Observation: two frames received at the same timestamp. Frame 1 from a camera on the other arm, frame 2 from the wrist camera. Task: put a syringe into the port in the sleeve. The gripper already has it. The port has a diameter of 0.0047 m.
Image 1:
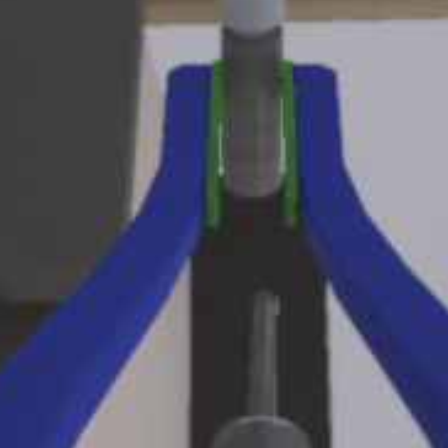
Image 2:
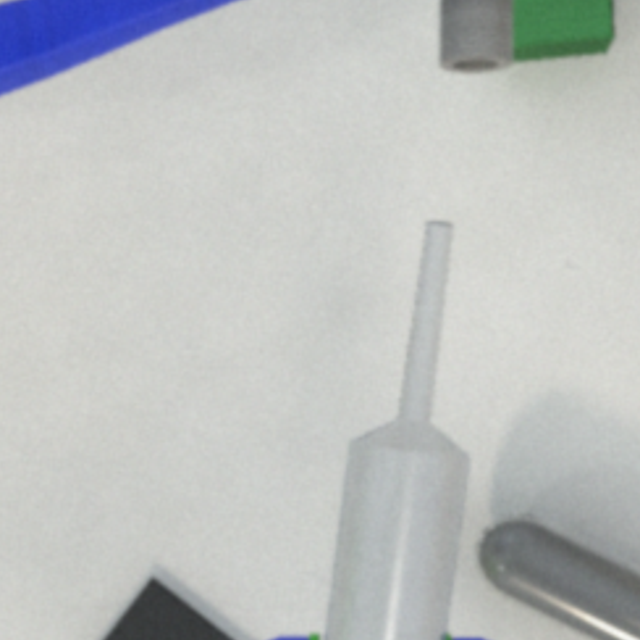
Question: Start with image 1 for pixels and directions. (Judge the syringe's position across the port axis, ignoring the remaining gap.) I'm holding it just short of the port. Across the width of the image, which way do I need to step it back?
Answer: To the left.
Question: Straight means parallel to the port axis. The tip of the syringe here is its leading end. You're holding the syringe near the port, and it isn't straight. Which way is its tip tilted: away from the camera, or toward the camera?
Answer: away
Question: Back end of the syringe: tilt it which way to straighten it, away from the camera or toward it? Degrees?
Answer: Away from the camera, 7°
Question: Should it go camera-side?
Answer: No.
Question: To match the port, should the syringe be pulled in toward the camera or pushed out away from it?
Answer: Pushed out
